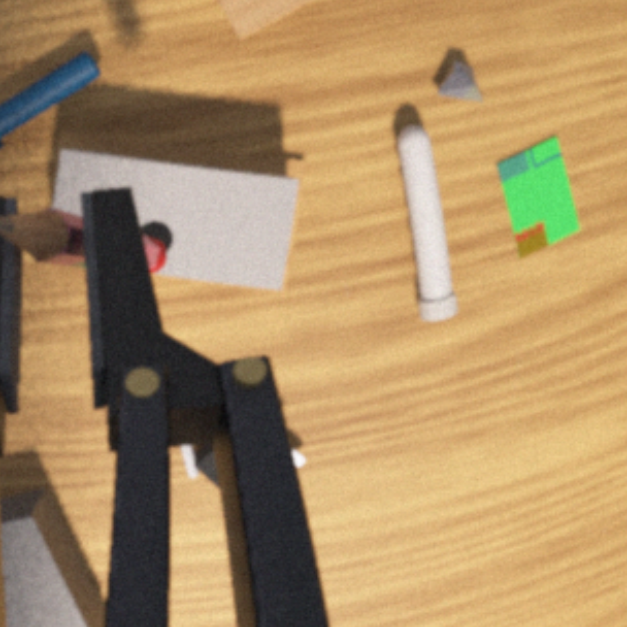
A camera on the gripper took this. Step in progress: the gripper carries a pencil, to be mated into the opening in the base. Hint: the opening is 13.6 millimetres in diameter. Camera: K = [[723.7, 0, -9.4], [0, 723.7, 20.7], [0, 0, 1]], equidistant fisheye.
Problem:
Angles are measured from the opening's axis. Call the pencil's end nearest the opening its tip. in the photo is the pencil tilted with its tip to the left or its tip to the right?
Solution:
right
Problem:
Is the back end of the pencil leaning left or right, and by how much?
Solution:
Left, 9°
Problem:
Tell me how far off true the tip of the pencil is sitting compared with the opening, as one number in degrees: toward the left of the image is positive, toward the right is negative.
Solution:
-9°
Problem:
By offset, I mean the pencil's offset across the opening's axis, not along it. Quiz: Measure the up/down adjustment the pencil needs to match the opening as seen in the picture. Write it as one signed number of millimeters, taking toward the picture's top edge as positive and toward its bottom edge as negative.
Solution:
-2 mm
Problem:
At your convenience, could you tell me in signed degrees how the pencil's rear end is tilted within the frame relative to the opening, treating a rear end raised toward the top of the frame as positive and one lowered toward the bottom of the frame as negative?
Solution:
+11°
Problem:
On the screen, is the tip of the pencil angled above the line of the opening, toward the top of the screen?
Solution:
No
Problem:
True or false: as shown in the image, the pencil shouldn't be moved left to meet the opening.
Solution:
False
